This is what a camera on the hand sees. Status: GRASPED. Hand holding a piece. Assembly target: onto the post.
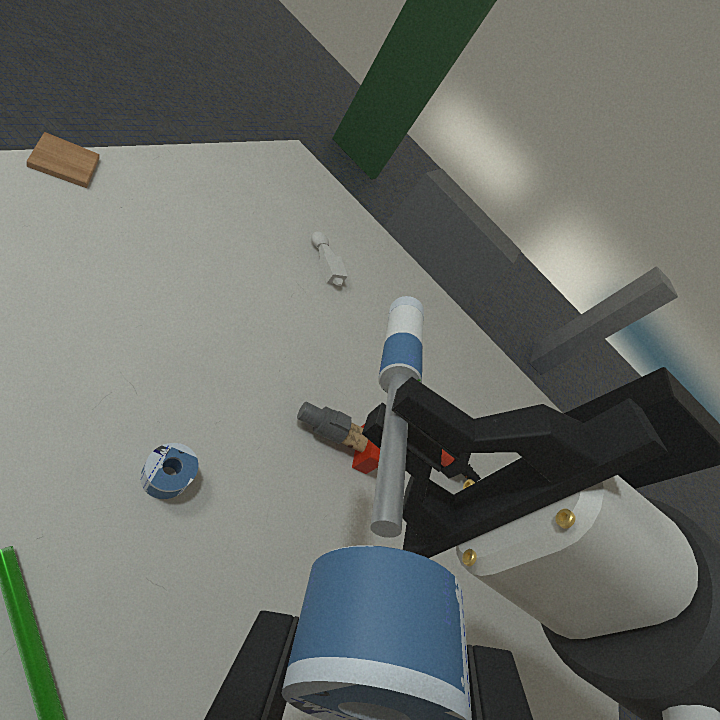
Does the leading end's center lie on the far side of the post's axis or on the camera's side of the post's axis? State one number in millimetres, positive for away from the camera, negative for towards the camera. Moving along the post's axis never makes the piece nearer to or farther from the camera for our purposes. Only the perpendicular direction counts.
-1.7

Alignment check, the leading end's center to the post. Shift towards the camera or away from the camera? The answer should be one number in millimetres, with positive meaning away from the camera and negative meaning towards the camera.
+1.7

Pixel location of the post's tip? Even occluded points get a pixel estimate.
(385, 529)

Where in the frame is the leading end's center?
(384, 584)

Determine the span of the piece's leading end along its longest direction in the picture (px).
153 px

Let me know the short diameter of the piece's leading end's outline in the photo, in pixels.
68 px

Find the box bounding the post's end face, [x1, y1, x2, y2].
[370, 520, 401, 537]

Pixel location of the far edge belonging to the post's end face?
(385, 537)

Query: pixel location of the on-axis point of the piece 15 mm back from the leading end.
(376, 683)

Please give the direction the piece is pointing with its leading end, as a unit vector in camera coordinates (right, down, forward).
[0.14, -0.59, 0.80]

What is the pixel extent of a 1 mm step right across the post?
4.5

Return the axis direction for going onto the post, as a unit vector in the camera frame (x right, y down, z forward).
[0.15, -0.59, 0.79]

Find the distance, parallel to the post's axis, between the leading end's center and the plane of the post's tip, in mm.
12.0 mm

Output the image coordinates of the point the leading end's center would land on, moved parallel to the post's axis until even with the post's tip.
(389, 525)

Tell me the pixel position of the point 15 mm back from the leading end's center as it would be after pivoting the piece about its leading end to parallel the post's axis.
(376, 683)
